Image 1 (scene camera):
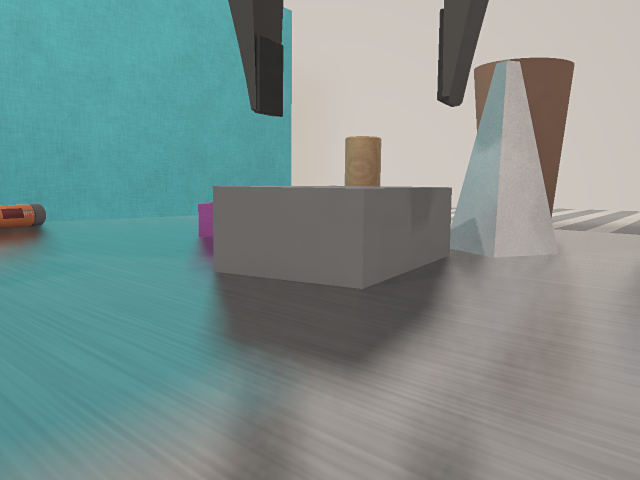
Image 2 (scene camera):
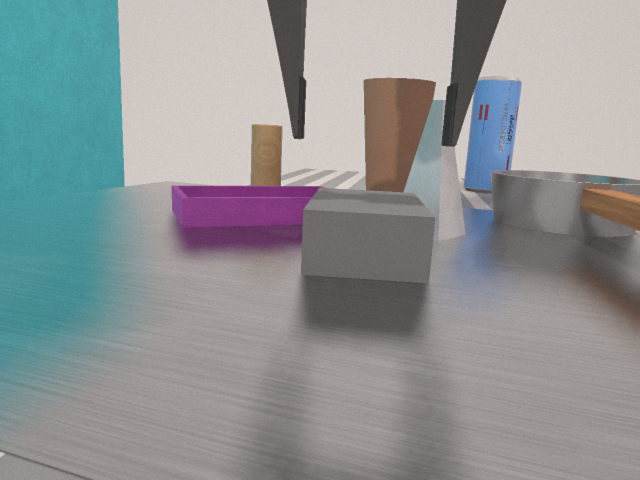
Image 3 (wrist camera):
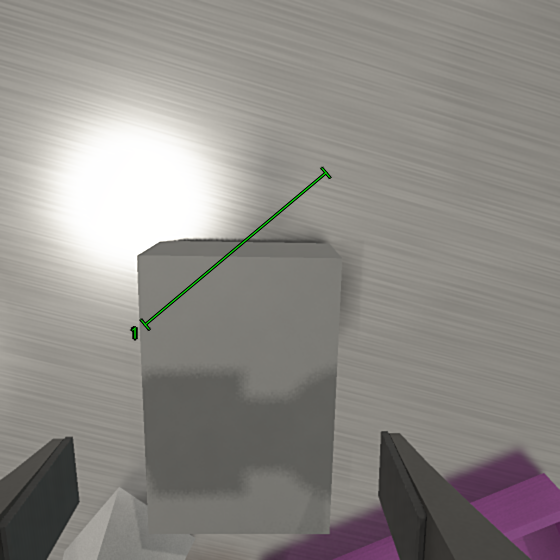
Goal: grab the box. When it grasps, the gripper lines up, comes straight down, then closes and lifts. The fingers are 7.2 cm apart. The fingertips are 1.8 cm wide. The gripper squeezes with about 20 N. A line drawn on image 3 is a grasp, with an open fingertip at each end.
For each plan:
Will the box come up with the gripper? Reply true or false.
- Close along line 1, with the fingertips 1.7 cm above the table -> false
